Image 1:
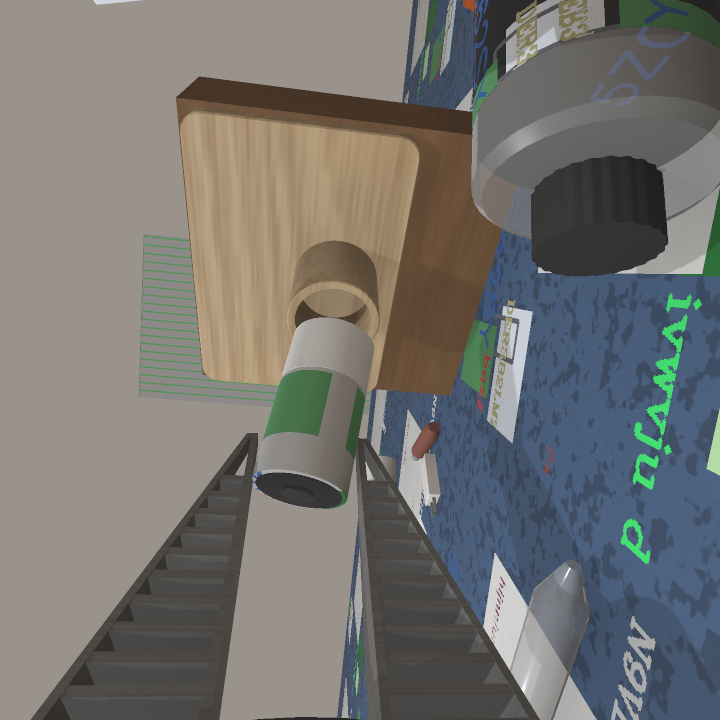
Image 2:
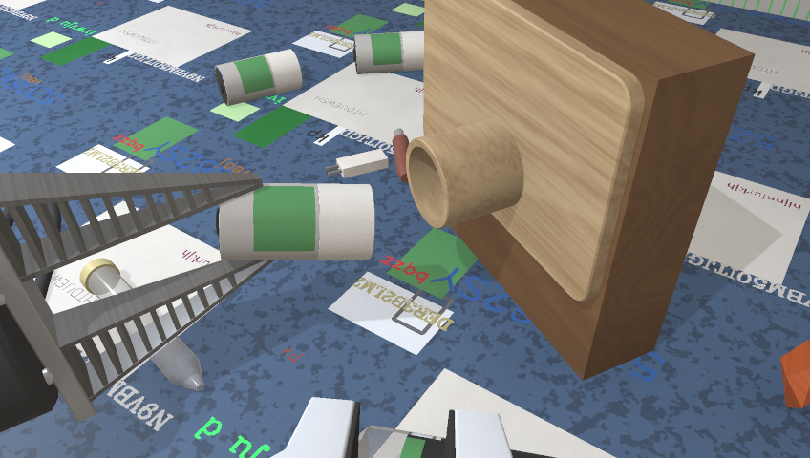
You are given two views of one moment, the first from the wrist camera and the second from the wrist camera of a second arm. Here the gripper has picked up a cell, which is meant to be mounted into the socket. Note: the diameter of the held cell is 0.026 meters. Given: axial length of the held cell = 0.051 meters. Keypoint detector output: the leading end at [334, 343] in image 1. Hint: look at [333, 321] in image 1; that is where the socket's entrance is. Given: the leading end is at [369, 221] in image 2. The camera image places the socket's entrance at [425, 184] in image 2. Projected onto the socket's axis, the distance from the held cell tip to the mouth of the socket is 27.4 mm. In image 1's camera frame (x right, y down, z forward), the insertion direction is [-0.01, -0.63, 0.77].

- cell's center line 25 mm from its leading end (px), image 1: [318, 410]
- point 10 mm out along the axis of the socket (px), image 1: [332, 337]
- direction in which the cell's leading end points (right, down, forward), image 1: [0.16, -0.81, 0.57]
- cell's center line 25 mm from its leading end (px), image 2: [296, 221]
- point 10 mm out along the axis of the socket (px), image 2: [401, 191]
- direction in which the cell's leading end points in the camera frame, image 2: [0.98, 0.00, 0.19]
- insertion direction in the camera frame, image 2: [0.90, -0.28, 0.32]
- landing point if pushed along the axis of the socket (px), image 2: [439, 200]
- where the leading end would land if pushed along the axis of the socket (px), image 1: [336, 296]

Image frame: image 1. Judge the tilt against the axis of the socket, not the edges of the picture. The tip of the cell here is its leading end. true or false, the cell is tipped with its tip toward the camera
true

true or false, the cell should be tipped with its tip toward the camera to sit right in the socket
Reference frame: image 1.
false

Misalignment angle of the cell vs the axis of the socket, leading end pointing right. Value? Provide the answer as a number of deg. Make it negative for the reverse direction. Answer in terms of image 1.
8.6

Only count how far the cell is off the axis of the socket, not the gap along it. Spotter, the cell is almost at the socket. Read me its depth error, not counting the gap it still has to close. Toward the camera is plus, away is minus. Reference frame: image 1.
+11.0 mm

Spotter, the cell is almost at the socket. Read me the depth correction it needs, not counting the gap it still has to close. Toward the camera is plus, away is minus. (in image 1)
-11.0 mm

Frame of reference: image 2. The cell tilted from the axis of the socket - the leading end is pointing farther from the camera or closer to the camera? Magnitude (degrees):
7.8° closer

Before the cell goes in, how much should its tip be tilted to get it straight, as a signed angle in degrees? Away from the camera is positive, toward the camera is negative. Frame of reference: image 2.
+7.8°
